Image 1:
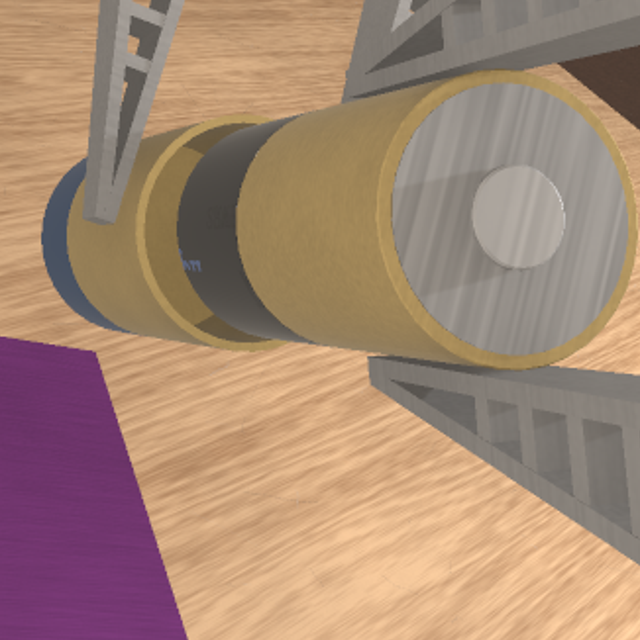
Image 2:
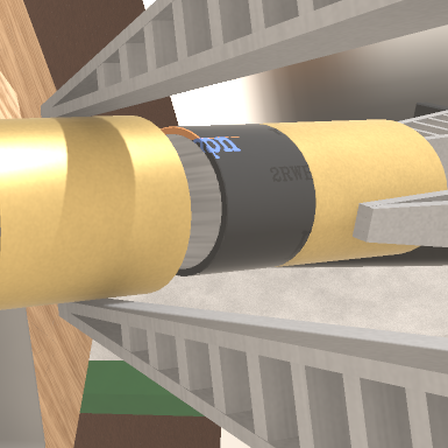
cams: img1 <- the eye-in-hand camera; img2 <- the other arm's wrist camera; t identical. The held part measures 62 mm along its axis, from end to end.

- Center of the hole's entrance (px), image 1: [248, 231]
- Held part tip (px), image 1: [276, 230]
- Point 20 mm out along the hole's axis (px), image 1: [303, 228]
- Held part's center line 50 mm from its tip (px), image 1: [457, 220]
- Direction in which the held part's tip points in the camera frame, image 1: [-0.28, 0.13, 0.95]
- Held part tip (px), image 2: [172, 201]
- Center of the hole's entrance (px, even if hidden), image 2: [131, 204]
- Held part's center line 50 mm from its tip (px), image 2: [347, 189]
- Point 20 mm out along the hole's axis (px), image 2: [207, 198]
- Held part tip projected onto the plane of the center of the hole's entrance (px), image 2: [131, 204]
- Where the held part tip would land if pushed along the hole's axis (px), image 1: [248, 231]
